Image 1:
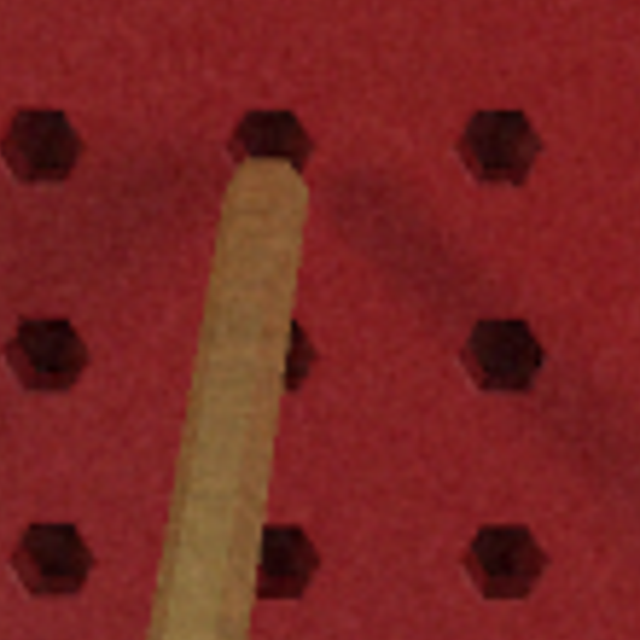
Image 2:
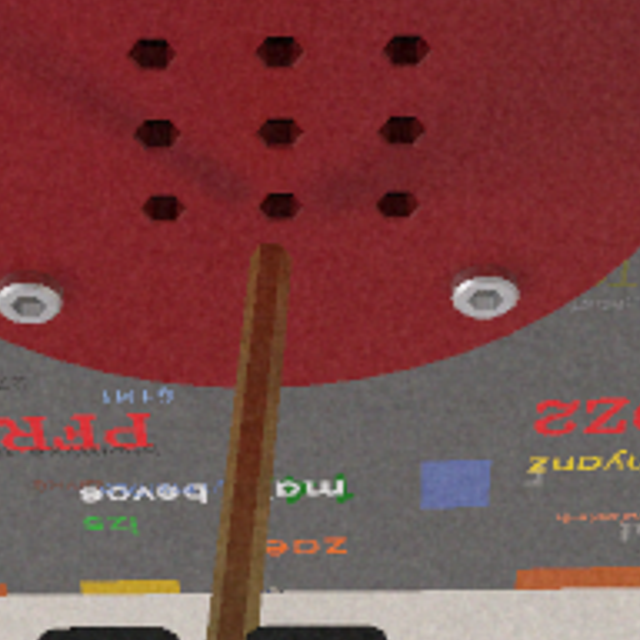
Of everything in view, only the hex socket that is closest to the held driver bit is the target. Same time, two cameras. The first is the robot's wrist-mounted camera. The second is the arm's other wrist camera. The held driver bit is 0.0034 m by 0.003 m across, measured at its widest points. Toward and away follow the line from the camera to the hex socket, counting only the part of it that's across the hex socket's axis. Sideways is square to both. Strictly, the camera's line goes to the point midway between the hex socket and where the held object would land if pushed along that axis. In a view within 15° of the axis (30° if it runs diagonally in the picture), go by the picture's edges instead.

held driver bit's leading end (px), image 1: [267, 187]
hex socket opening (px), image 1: [268, 148]
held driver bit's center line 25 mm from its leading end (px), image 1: [207, 575]
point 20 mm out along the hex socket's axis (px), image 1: [180, 299]
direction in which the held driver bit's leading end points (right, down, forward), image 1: [-0.07, -0.39, 0.92]
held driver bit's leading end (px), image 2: [271, 257]
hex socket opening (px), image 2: [280, 208]
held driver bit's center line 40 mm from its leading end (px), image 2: [235, 602]
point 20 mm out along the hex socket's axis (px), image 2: [284, 405]
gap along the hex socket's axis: 5.3 mm
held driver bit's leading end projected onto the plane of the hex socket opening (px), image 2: [270, 207]
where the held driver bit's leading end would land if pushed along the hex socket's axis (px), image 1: [287, 151]
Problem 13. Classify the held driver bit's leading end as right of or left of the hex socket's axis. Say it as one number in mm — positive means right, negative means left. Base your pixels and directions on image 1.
+0.8
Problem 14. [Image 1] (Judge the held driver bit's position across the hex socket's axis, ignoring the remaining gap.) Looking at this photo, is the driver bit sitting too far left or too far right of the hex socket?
It's sitting too far right.
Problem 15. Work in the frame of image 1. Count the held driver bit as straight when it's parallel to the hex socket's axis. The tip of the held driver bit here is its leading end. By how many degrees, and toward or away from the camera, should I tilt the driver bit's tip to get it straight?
12 degrees, away from the camera.
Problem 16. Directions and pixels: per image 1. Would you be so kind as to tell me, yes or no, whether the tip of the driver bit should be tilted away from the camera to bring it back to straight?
Yes
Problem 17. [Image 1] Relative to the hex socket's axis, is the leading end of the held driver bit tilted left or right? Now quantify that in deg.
left, 11°
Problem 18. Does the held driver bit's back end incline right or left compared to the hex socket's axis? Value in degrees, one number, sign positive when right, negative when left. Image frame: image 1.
+11
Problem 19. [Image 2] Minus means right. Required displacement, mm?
-0.8 mm
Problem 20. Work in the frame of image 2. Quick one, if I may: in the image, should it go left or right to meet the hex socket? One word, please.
right
